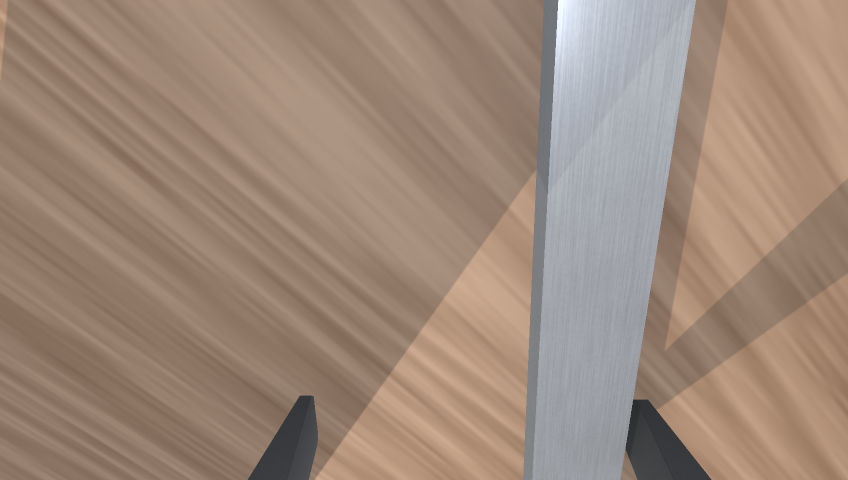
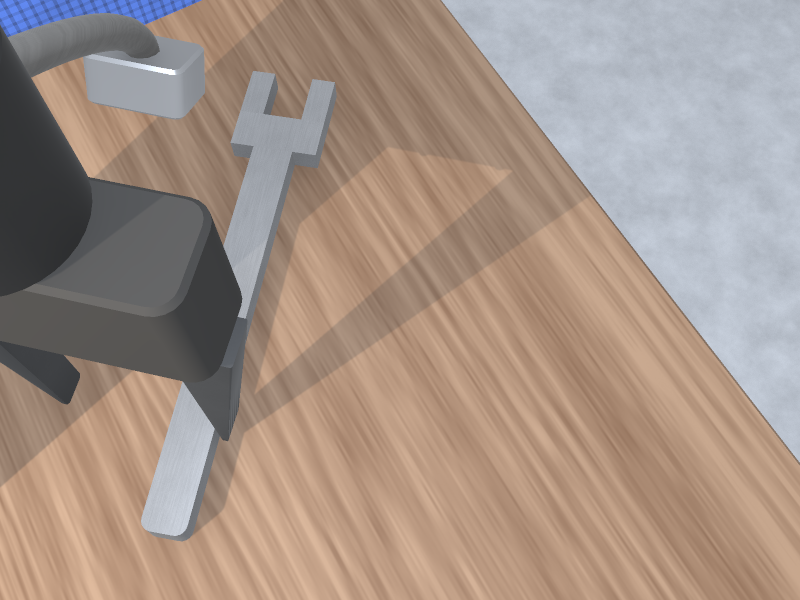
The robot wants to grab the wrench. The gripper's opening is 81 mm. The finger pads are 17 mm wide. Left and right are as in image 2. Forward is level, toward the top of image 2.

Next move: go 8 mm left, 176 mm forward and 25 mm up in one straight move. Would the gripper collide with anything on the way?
Yes.
